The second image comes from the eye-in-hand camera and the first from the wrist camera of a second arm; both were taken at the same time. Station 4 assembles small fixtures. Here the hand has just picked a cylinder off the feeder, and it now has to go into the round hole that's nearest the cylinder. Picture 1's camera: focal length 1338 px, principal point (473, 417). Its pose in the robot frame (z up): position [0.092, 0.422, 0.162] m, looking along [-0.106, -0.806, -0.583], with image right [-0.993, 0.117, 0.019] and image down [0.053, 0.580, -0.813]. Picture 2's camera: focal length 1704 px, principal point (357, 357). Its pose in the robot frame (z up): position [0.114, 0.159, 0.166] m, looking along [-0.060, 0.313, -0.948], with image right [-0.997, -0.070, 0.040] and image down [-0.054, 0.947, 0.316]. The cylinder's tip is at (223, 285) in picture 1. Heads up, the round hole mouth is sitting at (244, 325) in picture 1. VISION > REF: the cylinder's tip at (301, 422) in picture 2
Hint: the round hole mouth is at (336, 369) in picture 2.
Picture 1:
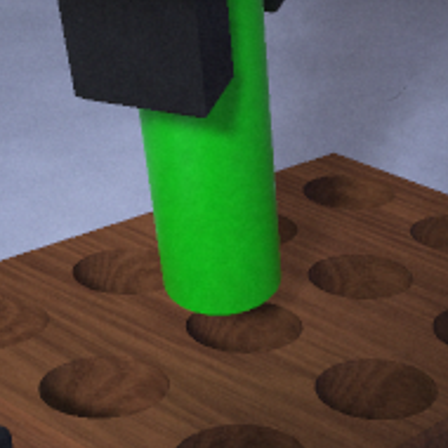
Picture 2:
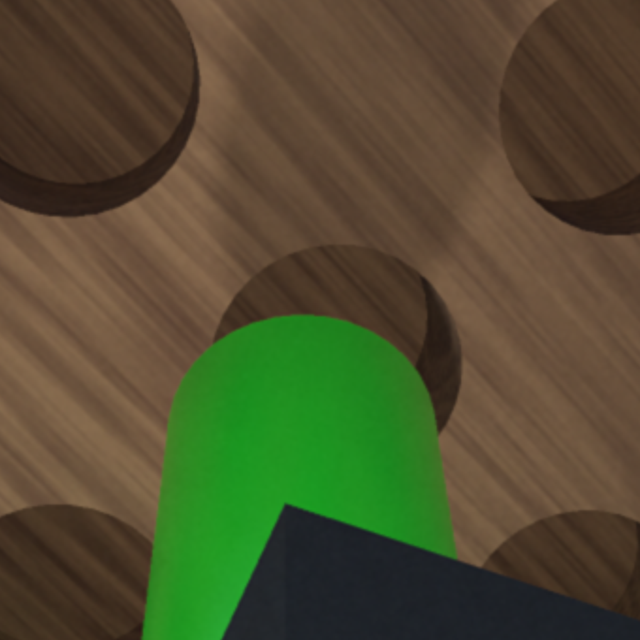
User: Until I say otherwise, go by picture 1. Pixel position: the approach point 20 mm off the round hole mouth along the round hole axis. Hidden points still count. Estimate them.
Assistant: (244, 226)
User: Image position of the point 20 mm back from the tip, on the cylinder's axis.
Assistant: (214, 194)
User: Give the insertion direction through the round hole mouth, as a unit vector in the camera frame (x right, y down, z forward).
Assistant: [-0.09, 0.86, 0.51]
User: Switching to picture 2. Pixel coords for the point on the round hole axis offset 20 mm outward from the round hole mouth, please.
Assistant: (366, 437)
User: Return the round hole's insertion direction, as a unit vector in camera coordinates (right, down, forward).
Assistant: [-0.12, -0.24, 0.96]
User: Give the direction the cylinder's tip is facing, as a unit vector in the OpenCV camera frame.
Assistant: [-0.04, -0.46, 0.89]
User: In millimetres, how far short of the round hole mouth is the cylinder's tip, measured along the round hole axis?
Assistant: 9.1 mm
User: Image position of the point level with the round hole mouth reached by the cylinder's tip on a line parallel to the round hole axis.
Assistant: (292, 392)
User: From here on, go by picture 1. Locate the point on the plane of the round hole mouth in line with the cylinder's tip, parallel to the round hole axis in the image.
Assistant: (224, 330)
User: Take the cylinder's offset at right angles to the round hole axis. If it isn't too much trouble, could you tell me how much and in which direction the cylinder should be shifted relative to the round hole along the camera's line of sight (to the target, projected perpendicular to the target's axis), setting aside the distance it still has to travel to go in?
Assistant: 2.0 mm away from the camera
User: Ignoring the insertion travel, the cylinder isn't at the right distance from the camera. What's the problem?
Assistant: It's too close to the camera.
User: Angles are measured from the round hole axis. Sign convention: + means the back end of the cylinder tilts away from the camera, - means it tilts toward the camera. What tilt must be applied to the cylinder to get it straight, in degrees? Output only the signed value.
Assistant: +13.5
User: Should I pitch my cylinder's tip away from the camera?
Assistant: No.
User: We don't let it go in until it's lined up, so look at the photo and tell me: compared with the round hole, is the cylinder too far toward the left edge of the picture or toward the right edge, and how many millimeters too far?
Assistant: Toward the left edge, 3.8 mm
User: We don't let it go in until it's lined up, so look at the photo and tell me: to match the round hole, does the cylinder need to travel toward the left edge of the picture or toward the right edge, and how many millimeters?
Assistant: Toward the right edge, 3.8 mm
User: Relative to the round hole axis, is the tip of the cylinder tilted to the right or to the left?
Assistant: Right
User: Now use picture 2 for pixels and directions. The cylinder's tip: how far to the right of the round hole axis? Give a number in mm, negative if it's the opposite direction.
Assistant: -4.2
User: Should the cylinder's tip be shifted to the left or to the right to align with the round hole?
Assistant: Right
